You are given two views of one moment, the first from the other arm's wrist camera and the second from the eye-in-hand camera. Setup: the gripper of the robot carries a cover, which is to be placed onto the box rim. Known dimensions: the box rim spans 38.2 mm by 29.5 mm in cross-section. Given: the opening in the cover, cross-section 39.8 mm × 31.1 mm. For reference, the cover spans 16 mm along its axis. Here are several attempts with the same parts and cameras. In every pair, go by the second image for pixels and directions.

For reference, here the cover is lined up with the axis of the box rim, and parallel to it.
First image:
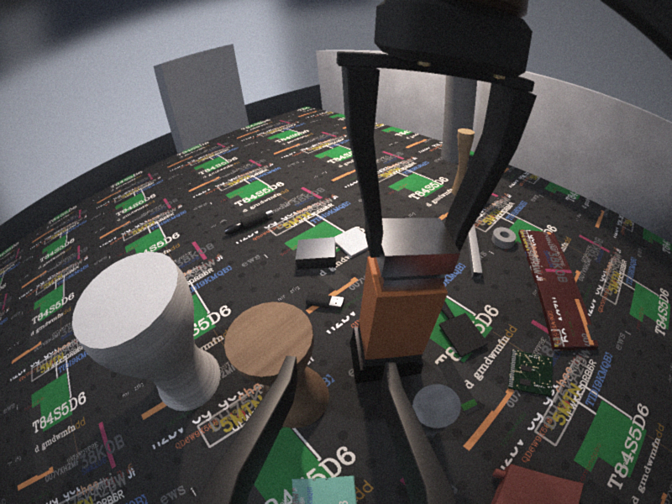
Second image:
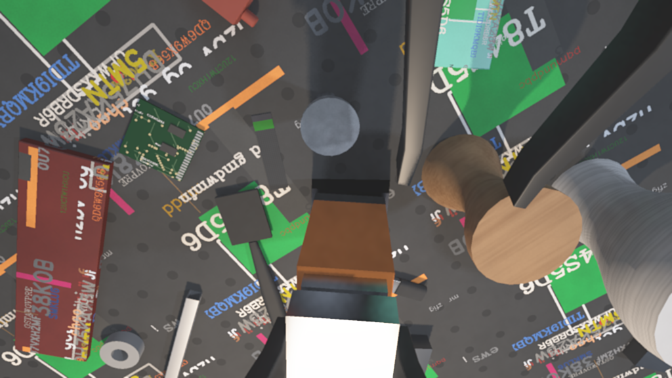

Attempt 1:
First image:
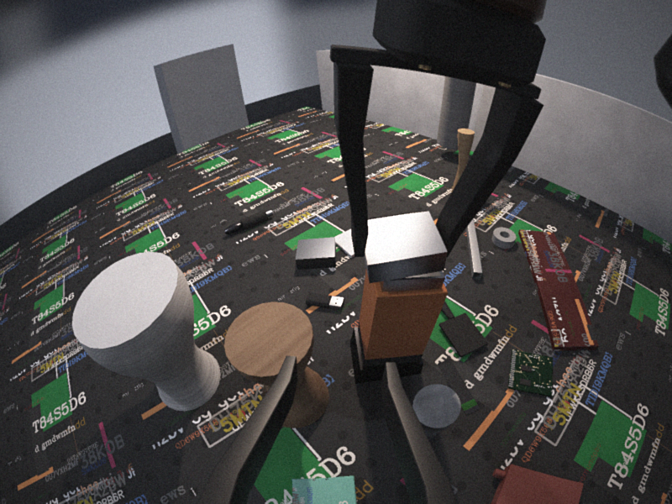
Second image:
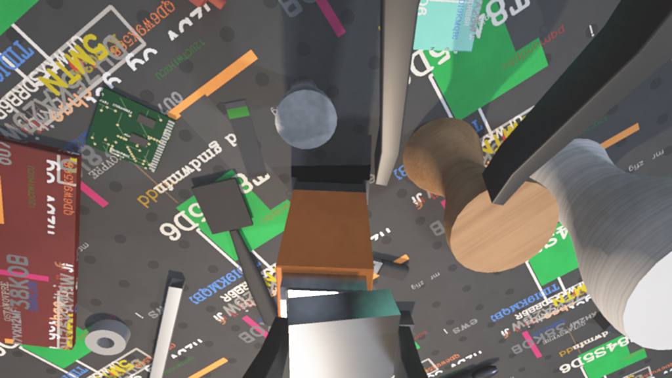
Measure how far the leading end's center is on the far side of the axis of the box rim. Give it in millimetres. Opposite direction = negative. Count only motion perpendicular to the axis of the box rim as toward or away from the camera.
-1

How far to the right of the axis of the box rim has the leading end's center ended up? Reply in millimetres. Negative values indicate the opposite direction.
+7

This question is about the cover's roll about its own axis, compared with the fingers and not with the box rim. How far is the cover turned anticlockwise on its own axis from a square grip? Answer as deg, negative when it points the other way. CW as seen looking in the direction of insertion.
+1

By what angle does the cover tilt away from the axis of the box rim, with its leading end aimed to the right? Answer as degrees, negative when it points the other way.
-10

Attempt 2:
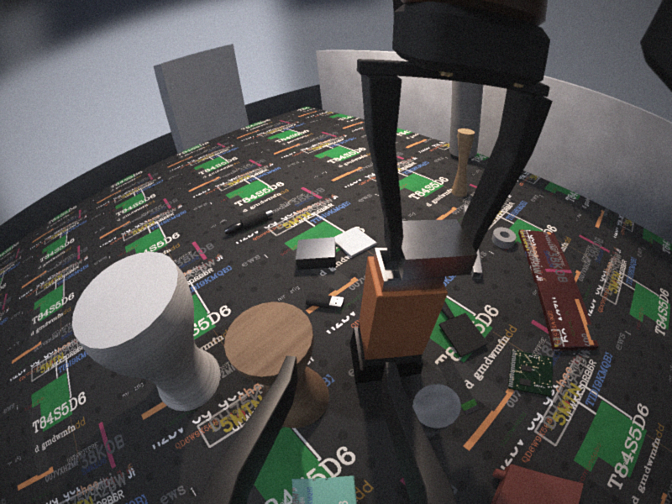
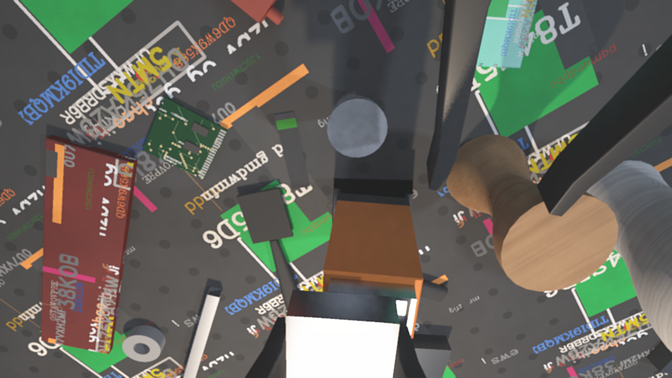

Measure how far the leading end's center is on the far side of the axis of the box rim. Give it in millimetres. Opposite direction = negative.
0

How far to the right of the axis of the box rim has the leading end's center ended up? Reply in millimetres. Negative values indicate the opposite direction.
-12

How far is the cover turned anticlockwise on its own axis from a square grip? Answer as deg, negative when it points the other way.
0

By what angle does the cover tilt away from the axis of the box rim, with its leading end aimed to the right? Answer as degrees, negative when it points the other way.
-2

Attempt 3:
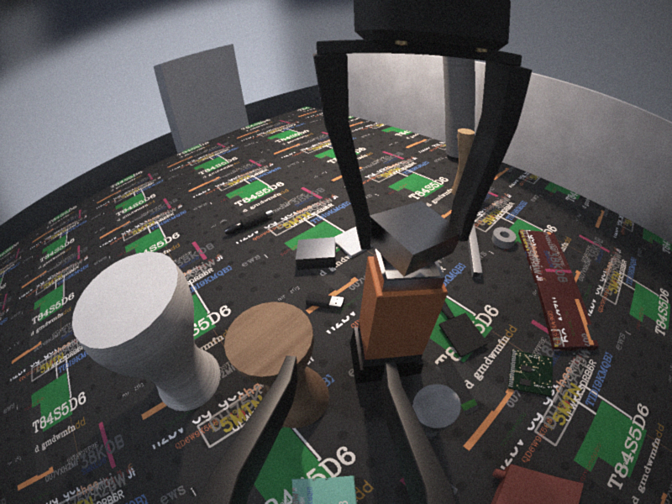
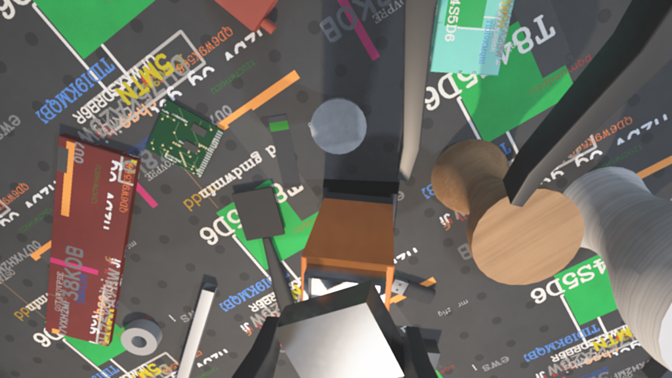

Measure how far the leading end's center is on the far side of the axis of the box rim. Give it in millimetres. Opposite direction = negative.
0

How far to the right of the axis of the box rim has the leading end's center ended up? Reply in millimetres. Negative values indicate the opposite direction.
+2

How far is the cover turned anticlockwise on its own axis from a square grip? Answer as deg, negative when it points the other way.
+30

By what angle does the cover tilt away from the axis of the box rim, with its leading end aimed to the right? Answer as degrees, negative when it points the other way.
+7

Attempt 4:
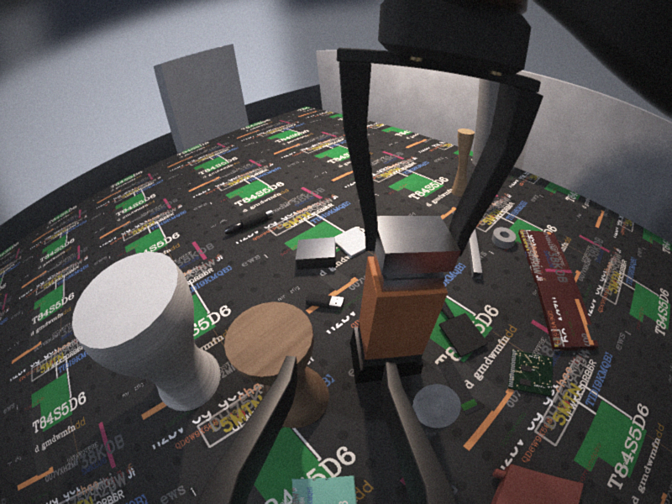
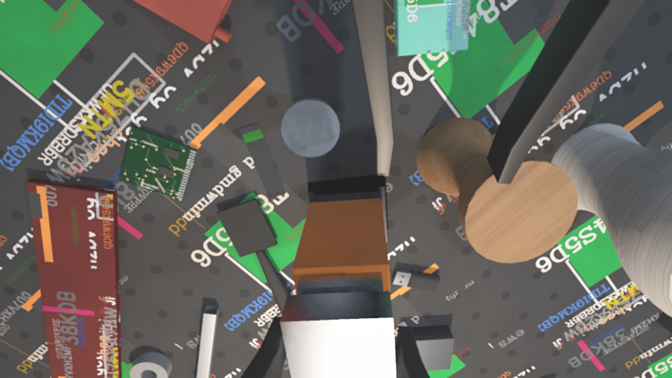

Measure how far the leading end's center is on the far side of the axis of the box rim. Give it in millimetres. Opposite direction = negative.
+1

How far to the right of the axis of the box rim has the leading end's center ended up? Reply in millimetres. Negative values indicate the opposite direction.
0

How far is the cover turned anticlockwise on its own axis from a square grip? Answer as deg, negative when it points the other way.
+8

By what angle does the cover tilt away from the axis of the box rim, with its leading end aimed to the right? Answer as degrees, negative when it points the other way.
0

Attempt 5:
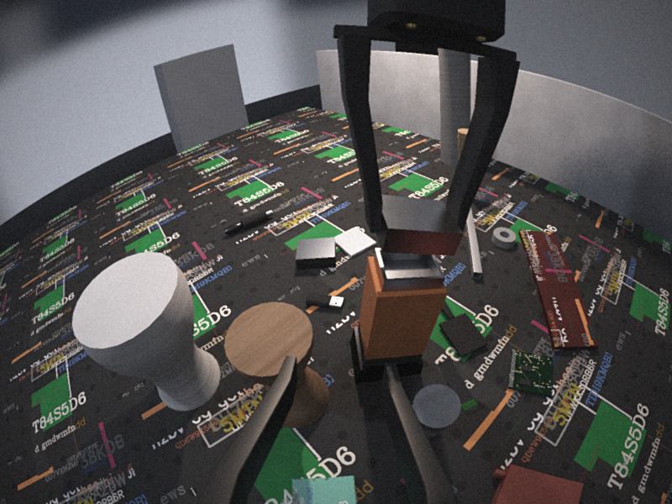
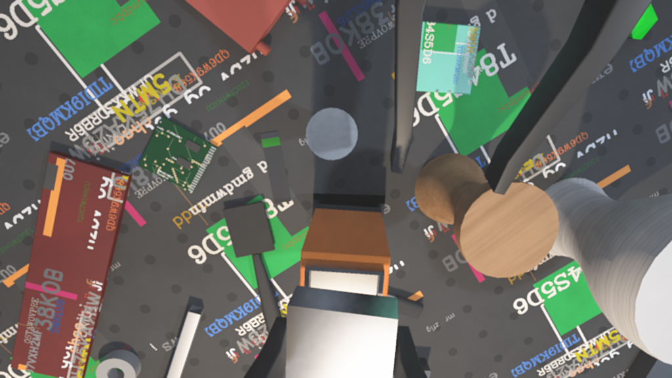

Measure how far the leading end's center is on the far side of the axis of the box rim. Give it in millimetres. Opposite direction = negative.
+3

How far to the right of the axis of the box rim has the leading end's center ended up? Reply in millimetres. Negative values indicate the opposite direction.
+1

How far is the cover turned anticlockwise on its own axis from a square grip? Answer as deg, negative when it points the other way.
0

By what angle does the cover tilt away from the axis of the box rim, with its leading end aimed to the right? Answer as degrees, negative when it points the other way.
+5
